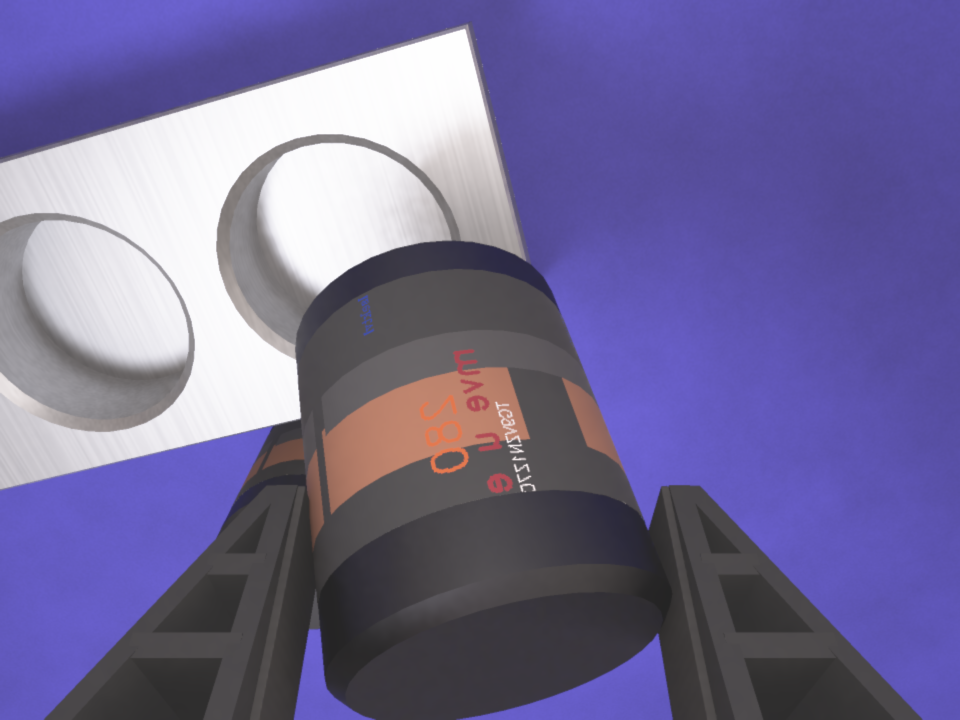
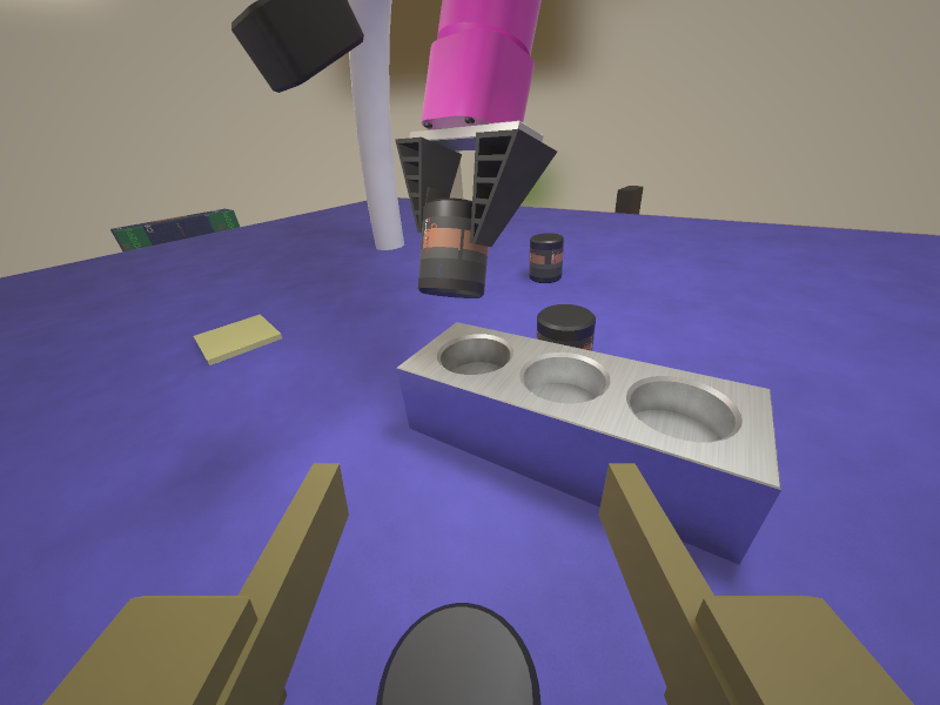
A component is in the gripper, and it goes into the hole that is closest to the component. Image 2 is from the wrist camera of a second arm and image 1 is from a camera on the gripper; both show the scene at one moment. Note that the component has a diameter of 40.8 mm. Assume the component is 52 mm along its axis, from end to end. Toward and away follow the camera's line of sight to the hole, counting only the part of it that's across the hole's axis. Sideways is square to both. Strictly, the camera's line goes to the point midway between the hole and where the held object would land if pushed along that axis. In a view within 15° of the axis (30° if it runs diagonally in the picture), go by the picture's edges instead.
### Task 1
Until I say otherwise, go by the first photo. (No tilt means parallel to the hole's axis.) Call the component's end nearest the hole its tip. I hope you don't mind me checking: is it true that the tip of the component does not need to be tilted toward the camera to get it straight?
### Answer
Yes
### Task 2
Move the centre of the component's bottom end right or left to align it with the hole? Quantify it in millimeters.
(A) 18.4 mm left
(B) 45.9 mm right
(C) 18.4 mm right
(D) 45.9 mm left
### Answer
A
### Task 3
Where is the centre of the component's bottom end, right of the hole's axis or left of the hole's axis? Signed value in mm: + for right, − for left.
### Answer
+18.4
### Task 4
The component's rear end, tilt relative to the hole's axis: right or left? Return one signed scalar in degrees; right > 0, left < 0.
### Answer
+21
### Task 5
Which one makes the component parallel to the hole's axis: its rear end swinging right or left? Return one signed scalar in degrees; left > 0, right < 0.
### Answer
+21
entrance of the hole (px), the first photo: (340, 261)
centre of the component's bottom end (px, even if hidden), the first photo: (427, 333)
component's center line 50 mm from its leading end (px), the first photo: (503, 646)
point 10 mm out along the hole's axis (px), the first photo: (331, 277)
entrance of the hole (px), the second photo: (475, 352)
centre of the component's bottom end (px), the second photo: (450, 295)
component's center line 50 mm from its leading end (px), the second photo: (457, 212)
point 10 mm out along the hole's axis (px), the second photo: (473, 338)
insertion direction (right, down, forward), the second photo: [0.08, 0.85, 0.52]
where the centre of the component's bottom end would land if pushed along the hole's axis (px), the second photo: (456, 342)
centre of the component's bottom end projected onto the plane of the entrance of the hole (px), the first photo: (439, 267)
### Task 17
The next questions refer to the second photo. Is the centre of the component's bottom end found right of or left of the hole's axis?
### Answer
left
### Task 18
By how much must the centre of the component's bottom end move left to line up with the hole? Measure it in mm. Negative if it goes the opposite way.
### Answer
-11.5
